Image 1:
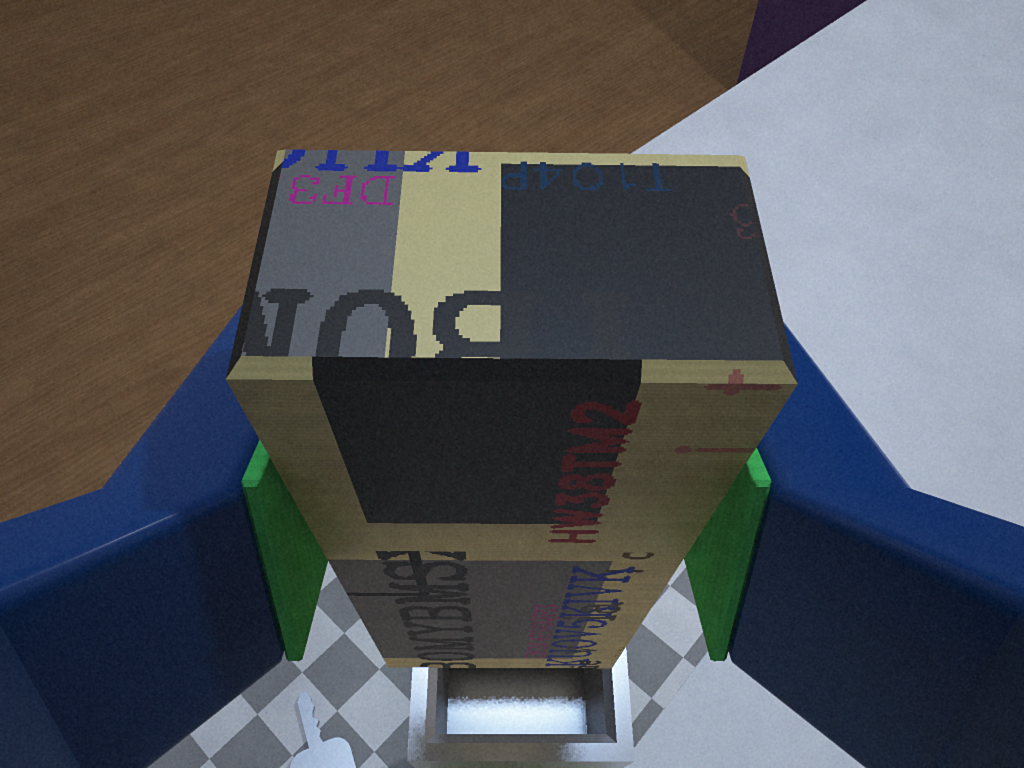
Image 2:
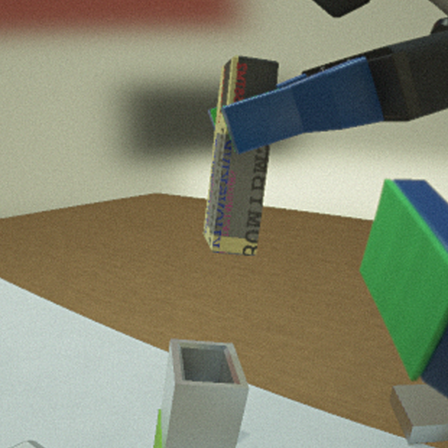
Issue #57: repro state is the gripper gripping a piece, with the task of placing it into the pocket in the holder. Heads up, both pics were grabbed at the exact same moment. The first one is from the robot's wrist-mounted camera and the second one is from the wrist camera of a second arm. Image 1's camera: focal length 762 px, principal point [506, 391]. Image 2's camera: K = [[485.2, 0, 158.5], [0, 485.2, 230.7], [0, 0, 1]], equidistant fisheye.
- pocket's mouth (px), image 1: [520, 676]
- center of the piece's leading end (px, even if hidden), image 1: [500, 605]
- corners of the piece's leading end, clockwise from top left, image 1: [404, 551], [597, 552], [604, 662], [396, 662]
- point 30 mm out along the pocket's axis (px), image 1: [523, 647]
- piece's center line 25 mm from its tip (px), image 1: [502, 551]
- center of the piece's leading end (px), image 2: [227, 245]
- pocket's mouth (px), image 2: [206, 361]
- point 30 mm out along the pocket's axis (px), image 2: [215, 306]
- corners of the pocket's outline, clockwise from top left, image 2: [181, 343], [224, 347], [235, 381], [186, 378]
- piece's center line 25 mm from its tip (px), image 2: [234, 191]
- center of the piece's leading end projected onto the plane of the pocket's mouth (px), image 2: [208, 365]
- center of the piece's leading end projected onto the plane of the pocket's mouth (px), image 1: [500, 677]
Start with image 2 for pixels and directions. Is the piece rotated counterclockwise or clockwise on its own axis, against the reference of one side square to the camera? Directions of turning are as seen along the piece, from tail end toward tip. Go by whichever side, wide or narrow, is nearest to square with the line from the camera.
counterclockwise
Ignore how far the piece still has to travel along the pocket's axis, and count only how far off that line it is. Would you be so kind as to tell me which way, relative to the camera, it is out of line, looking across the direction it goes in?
Toward the camera
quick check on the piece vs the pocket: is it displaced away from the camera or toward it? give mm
toward the camera, 4 mm
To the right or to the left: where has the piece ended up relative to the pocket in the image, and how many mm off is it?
To the right, 1 mm
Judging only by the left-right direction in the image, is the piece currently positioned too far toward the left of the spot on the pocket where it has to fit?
No
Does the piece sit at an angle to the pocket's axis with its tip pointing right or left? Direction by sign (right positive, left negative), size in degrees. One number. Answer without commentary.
+1
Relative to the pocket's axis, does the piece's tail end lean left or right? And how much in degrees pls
1 deg left
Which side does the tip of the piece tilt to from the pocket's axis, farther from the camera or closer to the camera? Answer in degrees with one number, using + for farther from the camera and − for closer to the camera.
0
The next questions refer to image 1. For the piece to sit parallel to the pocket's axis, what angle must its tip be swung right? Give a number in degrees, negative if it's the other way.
+1
